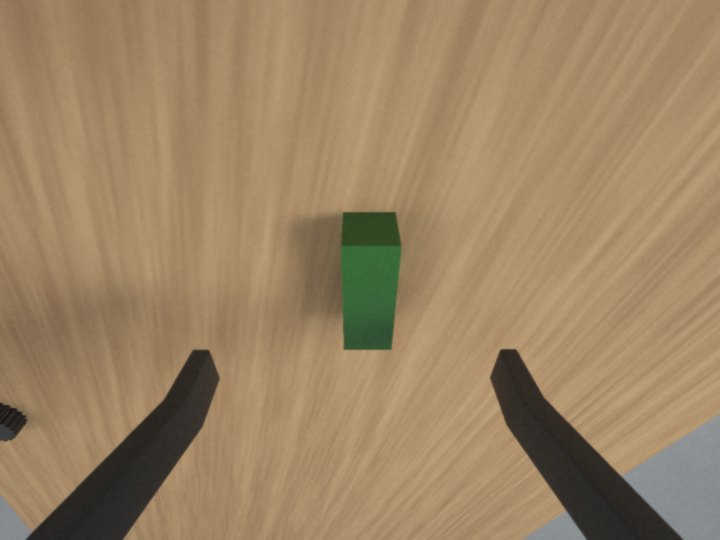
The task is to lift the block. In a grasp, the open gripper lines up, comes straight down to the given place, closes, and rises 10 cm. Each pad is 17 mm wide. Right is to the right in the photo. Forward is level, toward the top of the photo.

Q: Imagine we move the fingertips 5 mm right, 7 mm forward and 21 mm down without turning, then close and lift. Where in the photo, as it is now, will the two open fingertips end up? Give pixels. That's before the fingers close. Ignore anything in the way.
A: [240, 310] and [495, 310]

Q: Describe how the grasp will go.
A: The fingers miss it, and close on air.

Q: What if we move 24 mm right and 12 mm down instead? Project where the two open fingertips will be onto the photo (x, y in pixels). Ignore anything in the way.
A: [287, 338] and [546, 338]

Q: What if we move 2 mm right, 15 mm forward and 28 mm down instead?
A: [232, 283] and [486, 283]

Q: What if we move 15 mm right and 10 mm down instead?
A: [262, 344] and [526, 344]

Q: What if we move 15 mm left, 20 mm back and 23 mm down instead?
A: [207, 351] and [435, 350]
